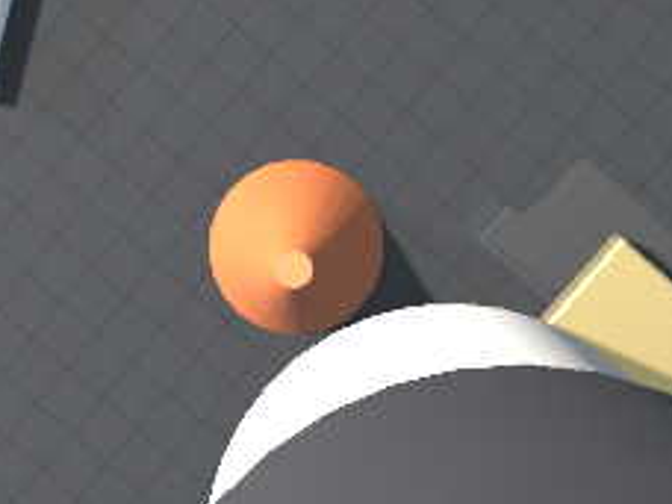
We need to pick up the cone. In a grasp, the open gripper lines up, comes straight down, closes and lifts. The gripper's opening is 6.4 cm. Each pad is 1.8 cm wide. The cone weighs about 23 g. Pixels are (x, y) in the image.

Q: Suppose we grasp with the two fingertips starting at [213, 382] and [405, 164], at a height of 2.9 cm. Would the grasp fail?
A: No.
